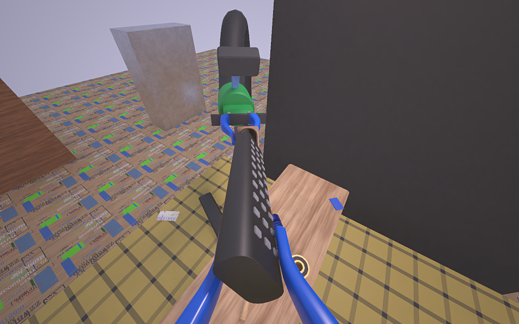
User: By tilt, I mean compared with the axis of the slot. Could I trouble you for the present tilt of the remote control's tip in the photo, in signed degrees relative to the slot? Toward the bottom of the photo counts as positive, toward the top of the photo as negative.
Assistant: -16°
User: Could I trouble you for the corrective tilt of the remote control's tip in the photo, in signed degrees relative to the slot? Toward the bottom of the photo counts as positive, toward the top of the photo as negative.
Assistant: +16°
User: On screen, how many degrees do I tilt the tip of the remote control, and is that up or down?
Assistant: 16°, down
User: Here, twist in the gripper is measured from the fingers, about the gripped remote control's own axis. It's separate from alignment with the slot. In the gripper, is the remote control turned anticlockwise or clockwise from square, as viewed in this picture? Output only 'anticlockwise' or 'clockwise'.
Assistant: anticlockwise
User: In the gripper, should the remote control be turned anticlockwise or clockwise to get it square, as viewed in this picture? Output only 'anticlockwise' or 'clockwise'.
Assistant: clockwise
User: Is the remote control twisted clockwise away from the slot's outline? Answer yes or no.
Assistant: No
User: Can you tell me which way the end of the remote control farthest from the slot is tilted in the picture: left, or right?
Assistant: Left
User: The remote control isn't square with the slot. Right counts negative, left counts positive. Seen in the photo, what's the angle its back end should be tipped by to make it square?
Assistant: -8°
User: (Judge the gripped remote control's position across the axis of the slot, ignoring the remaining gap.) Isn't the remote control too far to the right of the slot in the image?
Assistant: No
